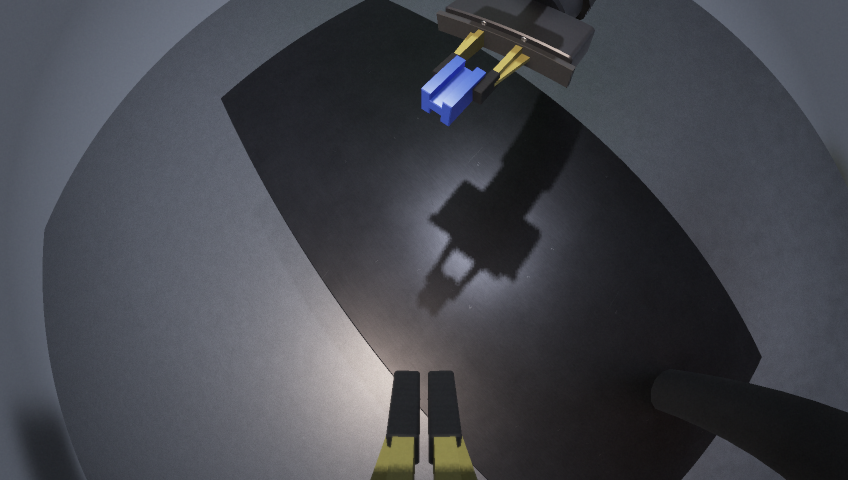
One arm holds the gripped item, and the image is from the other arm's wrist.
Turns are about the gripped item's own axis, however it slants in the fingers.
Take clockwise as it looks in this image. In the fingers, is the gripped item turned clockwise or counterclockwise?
Clockwise
